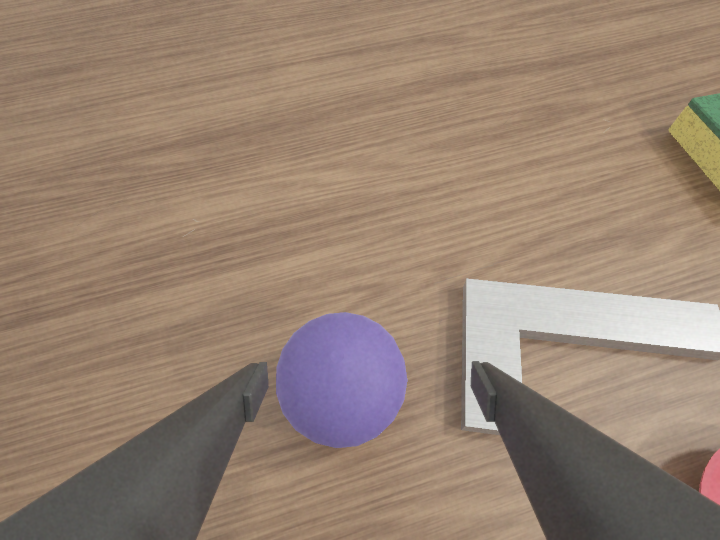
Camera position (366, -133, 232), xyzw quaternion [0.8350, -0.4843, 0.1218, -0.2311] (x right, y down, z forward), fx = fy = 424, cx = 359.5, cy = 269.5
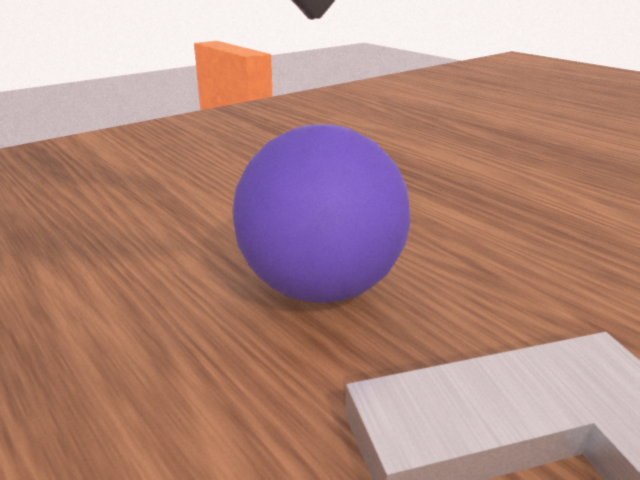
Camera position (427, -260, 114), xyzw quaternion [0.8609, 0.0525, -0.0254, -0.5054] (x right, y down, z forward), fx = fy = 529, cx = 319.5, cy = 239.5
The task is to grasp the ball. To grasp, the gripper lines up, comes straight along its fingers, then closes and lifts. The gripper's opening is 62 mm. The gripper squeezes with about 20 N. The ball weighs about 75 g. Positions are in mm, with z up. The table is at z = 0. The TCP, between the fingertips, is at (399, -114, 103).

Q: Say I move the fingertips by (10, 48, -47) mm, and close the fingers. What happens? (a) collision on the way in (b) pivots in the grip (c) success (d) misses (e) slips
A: a
